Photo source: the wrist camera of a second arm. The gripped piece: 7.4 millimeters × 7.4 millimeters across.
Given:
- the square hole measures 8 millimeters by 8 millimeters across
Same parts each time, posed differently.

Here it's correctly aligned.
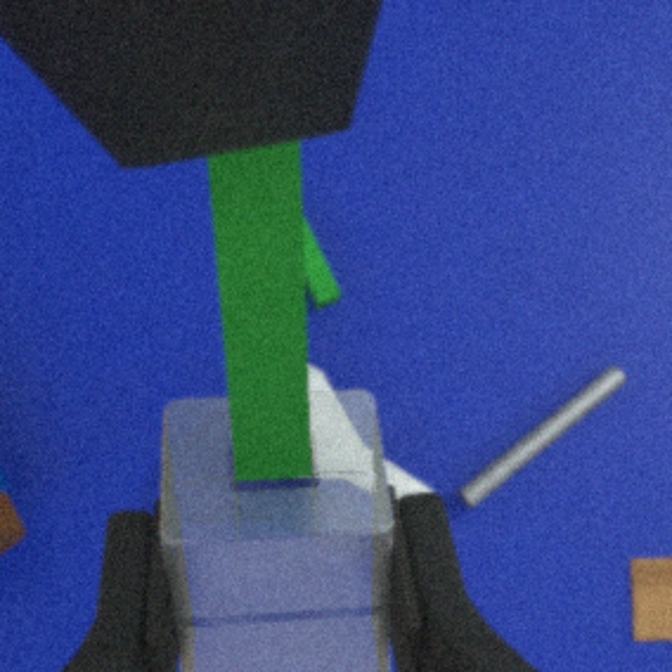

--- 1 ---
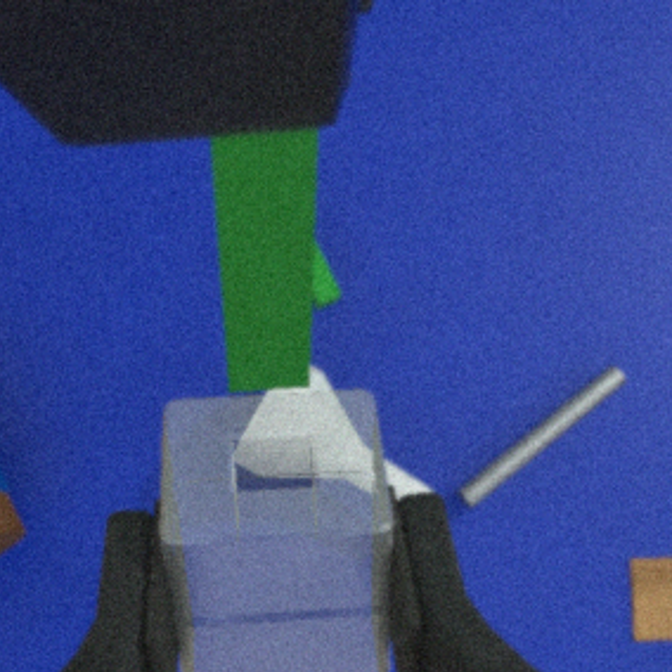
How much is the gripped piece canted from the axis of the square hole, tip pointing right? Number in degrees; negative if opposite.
-1
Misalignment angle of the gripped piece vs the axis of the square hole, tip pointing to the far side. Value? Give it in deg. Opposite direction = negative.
22
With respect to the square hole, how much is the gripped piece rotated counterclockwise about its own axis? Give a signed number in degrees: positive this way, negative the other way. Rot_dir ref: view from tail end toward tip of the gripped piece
1
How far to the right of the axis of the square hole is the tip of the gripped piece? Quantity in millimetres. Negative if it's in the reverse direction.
0
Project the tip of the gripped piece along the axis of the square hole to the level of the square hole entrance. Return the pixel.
(272, 460)

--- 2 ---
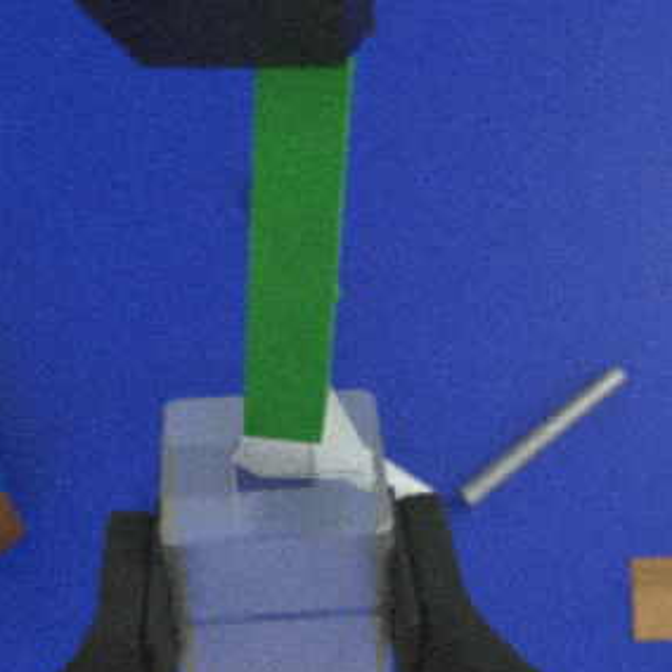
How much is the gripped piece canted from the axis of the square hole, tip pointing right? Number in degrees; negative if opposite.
-5
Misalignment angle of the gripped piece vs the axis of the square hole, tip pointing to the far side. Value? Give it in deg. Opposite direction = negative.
-9
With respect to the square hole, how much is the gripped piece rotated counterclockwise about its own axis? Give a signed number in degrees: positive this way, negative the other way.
-9
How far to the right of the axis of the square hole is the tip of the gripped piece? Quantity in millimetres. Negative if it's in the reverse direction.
2
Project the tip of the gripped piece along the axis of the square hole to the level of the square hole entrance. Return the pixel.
(288, 465)

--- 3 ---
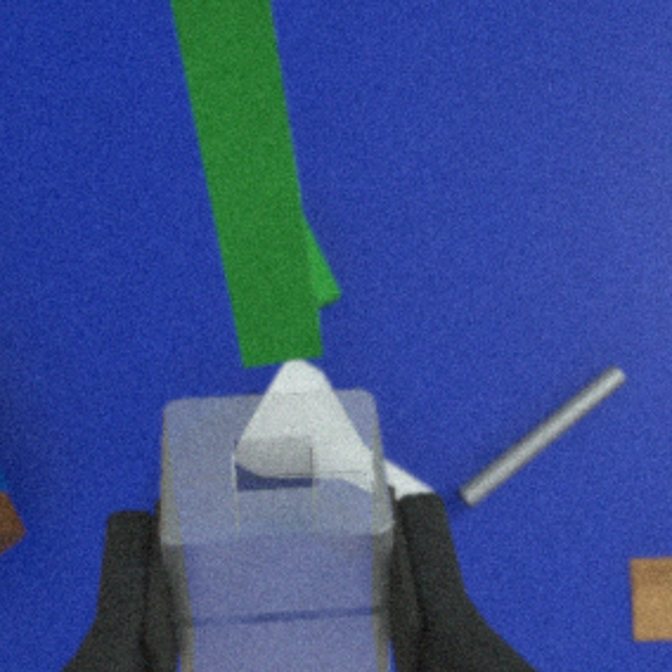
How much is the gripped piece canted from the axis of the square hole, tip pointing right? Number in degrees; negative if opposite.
6
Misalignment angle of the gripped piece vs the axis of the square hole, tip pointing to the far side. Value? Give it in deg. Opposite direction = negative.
-6
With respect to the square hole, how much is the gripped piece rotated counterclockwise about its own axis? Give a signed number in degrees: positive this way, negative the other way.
0
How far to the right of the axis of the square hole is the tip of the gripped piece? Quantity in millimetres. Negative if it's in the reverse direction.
2
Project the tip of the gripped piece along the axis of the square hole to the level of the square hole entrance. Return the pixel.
(287, 446)

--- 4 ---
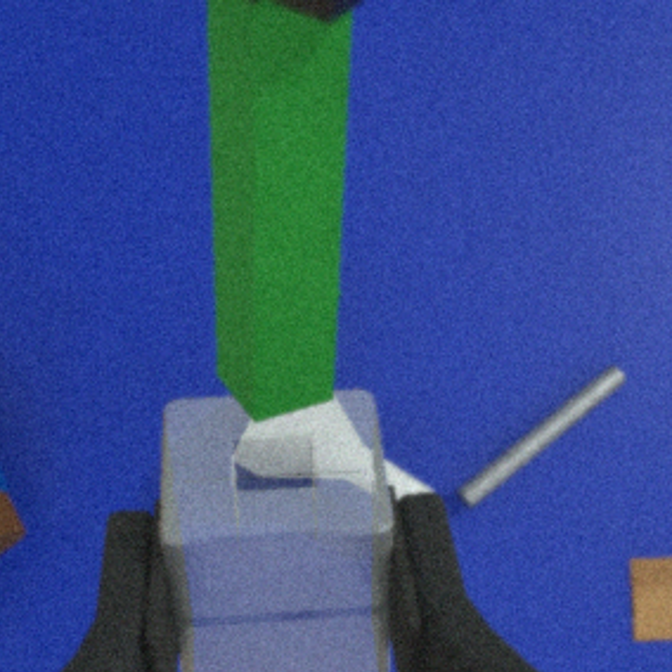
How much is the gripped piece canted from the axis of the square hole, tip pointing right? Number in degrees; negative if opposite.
-3
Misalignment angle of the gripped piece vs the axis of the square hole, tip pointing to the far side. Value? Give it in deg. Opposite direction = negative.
0
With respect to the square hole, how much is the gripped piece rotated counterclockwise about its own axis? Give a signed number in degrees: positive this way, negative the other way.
24
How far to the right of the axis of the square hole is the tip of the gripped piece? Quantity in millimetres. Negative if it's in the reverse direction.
1
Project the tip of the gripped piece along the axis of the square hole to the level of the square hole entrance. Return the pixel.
(282, 526)

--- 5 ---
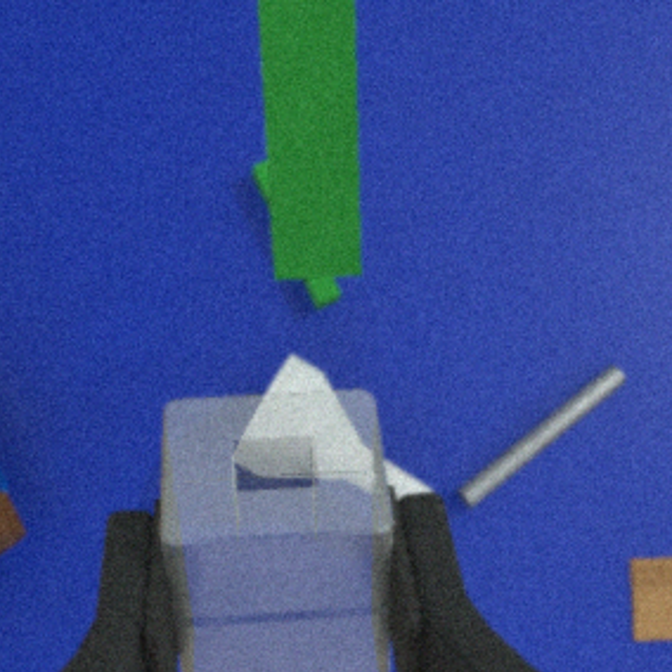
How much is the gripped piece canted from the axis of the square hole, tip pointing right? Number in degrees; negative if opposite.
0
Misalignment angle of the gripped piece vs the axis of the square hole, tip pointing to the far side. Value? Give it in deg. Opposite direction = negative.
-13
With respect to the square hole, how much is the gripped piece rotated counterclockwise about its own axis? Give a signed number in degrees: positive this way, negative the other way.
0
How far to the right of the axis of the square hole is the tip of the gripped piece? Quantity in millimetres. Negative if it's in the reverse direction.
5
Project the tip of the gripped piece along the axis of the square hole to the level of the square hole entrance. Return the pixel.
(321, 456)

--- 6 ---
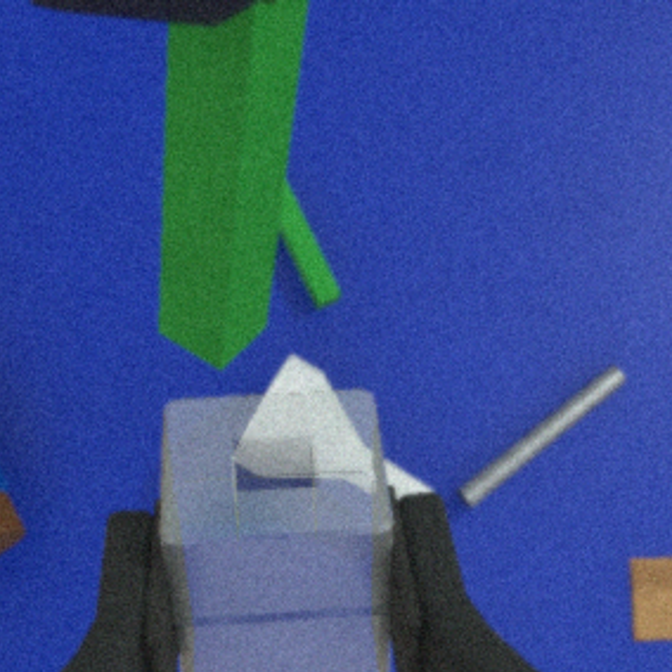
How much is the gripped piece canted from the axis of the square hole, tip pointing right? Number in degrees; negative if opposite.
-7
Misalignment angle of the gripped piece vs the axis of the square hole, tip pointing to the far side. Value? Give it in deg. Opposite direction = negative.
13
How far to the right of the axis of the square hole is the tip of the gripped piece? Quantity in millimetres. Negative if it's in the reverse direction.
-5
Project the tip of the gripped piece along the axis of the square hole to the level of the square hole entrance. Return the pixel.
(221, 424)

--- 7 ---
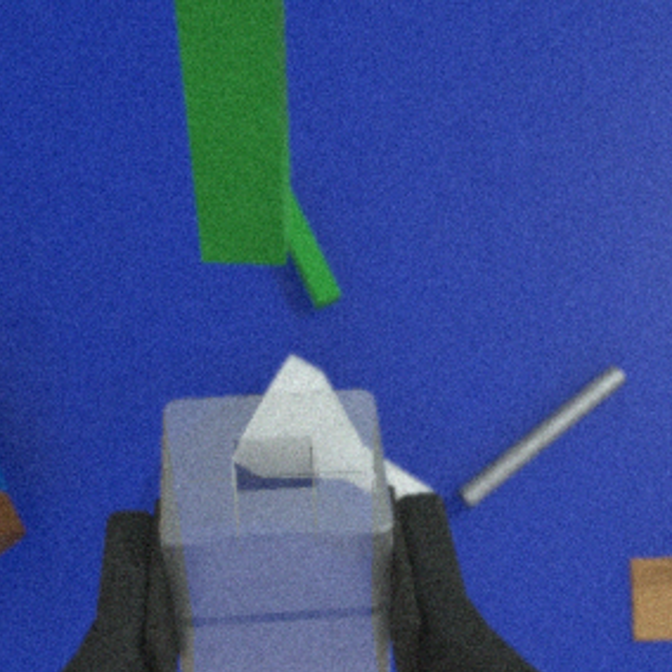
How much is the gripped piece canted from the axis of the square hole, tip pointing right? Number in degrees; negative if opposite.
0
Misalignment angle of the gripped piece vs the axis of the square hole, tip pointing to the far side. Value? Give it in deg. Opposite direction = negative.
9
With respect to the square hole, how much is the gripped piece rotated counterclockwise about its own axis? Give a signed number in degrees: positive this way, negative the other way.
-7
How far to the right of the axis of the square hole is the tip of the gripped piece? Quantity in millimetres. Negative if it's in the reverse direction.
-1
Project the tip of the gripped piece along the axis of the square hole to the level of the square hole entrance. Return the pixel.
(260, 430)
